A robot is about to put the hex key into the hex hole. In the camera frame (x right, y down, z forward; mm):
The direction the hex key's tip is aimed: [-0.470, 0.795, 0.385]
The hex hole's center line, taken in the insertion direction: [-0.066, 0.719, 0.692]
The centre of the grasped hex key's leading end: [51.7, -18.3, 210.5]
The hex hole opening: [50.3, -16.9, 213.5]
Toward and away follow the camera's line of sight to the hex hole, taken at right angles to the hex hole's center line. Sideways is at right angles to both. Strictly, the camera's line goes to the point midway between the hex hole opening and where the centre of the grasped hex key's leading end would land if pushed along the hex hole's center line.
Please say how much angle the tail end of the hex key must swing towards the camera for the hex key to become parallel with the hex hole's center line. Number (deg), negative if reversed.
25

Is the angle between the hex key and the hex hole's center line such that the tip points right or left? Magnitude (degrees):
left, 17 degrees

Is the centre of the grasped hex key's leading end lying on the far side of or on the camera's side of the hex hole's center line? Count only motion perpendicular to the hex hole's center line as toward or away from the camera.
camera's side

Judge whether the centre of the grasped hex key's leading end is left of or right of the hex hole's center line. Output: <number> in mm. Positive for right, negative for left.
2
